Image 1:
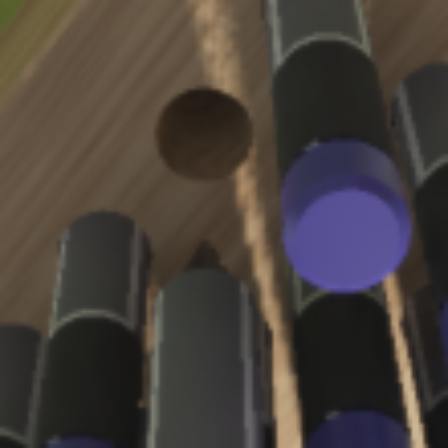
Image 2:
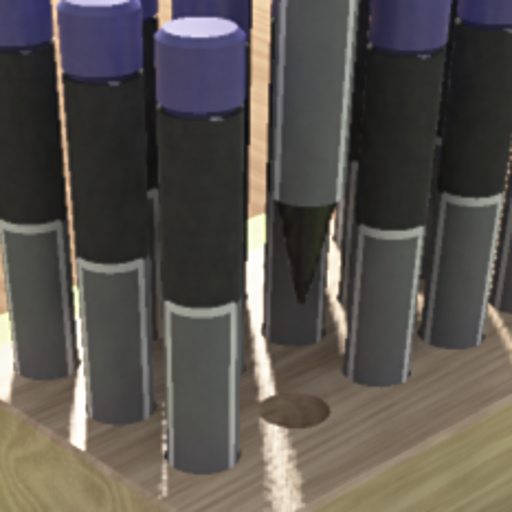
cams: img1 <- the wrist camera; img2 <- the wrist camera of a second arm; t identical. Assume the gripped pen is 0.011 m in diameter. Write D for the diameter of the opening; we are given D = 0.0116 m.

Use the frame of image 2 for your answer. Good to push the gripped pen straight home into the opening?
Not yet. Move the gripped pen 7 mm to the near side. Then slide it straight in.
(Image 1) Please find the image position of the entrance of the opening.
(204, 135)
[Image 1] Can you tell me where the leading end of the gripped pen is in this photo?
(205, 243)
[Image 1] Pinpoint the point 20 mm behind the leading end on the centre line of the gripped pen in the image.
(205, 329)
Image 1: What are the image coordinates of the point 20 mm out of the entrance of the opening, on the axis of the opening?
(204, 208)
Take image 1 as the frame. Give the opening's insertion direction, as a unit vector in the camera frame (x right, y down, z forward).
[0.00, -0.61, 0.79]
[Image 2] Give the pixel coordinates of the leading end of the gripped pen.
(301, 302)
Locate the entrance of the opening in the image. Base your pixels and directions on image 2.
(293, 410)
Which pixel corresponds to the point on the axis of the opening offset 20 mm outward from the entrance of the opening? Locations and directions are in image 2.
(299, 290)
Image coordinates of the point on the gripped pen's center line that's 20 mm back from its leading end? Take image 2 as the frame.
(308, 172)
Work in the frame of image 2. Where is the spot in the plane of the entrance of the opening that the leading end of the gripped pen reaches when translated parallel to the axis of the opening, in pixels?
(297, 390)
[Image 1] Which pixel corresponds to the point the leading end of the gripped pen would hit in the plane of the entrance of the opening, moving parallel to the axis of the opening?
(205, 188)
